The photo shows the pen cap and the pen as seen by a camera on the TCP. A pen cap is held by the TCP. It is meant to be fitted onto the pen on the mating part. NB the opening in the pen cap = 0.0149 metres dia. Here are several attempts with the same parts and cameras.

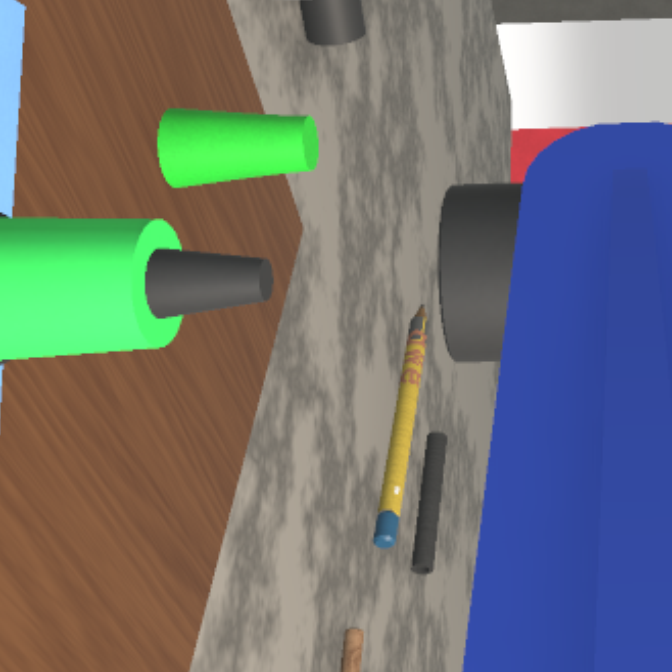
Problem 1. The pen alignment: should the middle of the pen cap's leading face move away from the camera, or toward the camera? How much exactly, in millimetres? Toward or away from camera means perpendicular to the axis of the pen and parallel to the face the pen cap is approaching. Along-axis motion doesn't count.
0.0 mm
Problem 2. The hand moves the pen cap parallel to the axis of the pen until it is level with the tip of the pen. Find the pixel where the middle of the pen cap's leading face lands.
(266, 279)

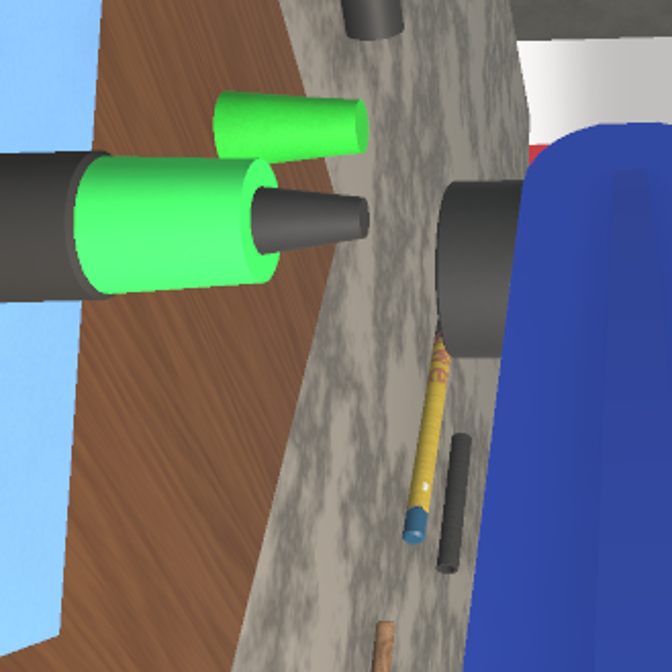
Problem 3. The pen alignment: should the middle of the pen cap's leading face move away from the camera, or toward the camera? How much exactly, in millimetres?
Away, 3.2 mm
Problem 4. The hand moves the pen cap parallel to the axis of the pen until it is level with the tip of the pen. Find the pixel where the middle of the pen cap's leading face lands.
(357, 271)

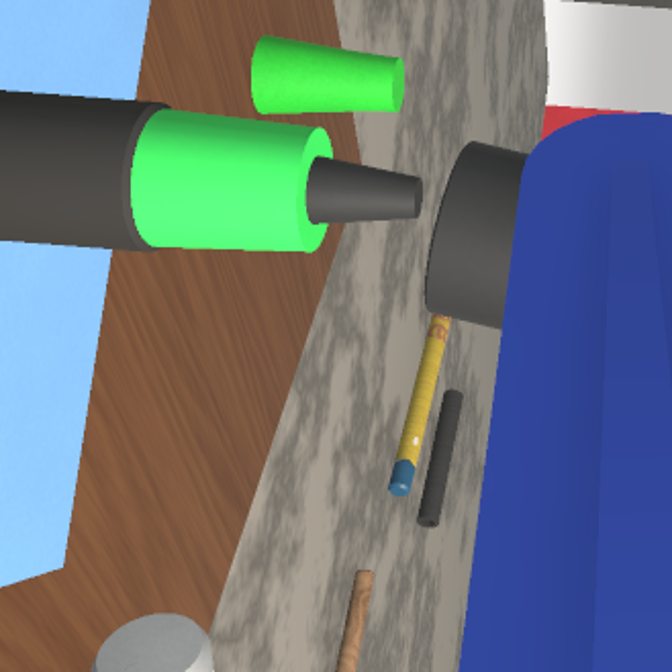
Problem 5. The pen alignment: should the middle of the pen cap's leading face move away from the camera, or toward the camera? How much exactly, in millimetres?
Away, 3.0 mm
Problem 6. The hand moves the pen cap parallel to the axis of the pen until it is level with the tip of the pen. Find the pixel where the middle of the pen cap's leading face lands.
(410, 223)

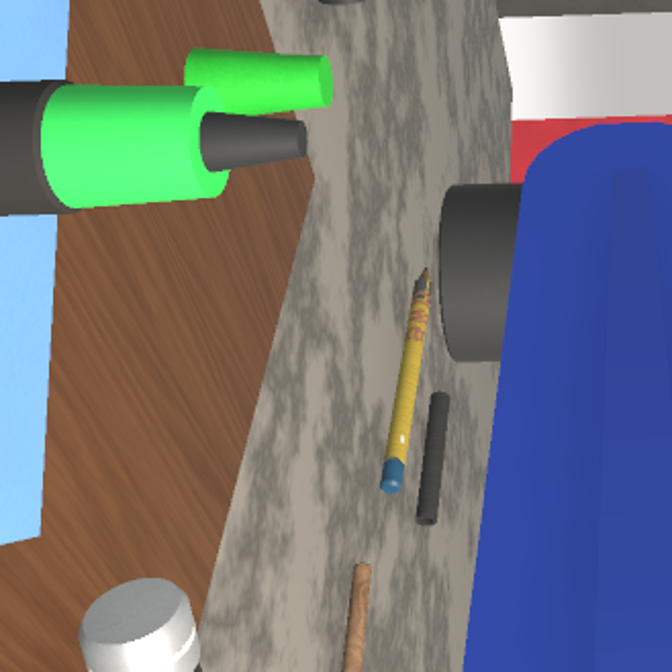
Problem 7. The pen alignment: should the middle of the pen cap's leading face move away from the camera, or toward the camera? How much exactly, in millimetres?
Away, 17.5 mm
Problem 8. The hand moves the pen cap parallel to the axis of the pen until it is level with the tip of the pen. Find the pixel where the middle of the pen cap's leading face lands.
(255, 280)

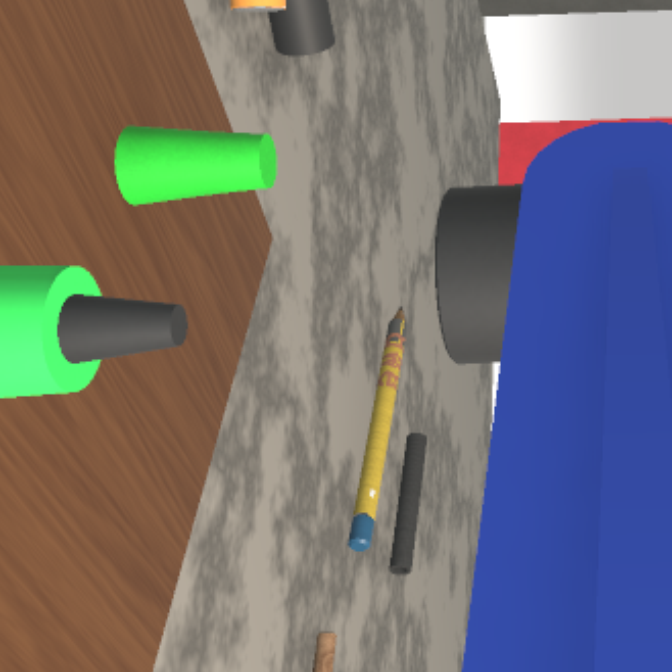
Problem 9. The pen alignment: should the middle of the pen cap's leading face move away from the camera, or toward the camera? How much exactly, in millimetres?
Away, 2.0 mm
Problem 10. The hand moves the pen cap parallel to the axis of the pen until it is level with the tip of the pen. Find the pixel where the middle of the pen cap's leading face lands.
(170, 285)

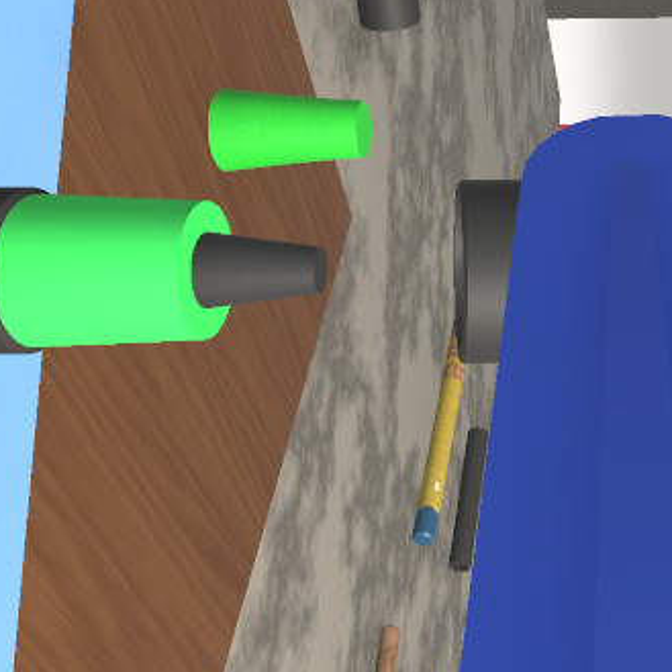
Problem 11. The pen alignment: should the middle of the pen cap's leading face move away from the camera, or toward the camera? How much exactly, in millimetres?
Toward, 5.3 mm
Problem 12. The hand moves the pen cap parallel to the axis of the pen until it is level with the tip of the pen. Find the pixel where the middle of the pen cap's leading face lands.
(338, 272)

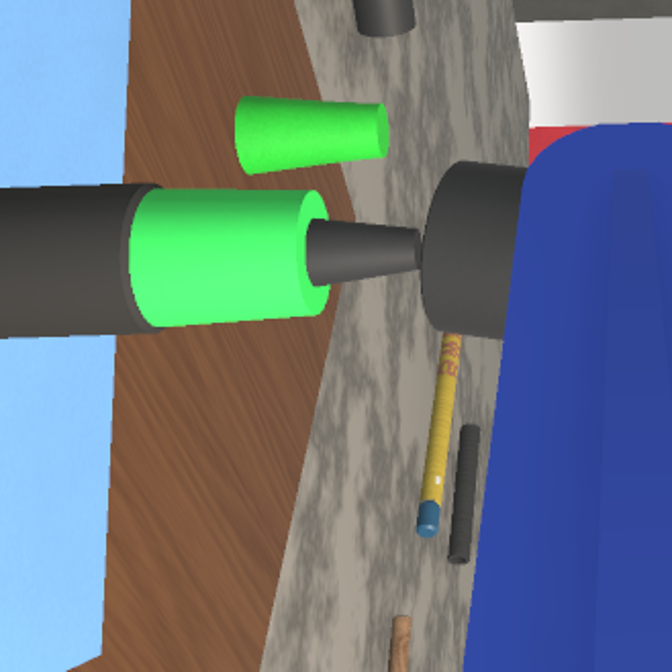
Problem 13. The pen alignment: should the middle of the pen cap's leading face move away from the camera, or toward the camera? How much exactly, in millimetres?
0.0 mm
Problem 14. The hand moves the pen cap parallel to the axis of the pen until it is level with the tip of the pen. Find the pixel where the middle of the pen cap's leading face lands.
(418, 246)

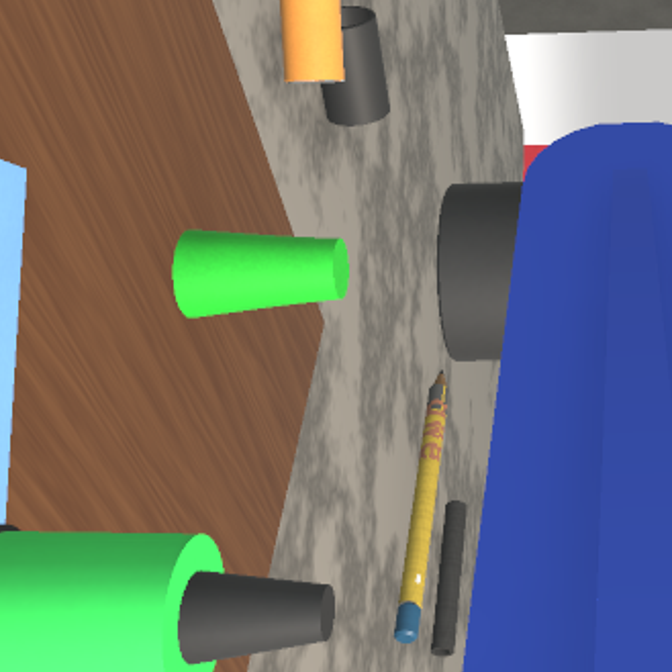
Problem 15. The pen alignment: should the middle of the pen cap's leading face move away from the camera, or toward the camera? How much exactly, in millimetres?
Toward, 16.6 mm
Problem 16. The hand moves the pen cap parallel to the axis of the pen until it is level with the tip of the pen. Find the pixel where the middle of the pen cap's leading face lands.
(379, 274)
